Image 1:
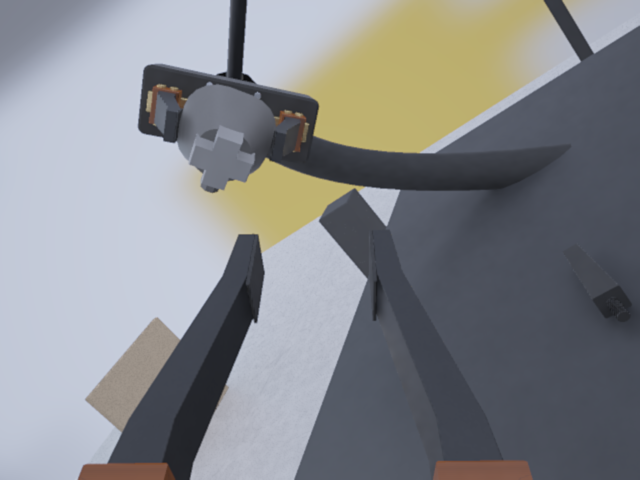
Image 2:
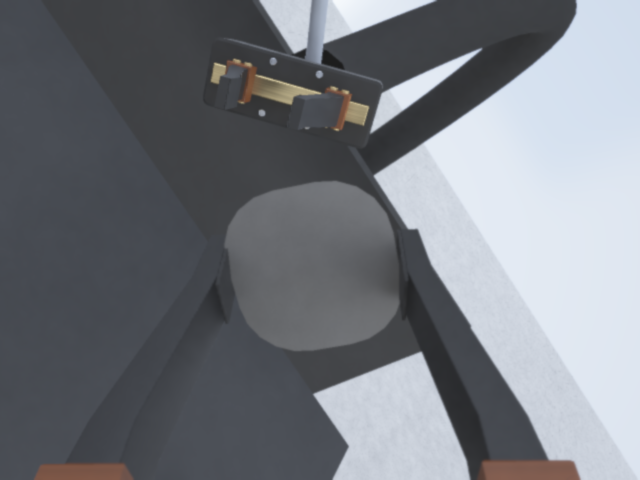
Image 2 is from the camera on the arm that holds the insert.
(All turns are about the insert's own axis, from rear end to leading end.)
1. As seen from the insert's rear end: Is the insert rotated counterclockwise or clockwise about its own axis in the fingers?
counterclockwise
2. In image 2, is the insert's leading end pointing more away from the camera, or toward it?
away
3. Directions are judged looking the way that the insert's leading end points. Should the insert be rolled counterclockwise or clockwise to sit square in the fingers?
clockwise
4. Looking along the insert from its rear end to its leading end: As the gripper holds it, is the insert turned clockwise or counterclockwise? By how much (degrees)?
counterclockwise, 10°
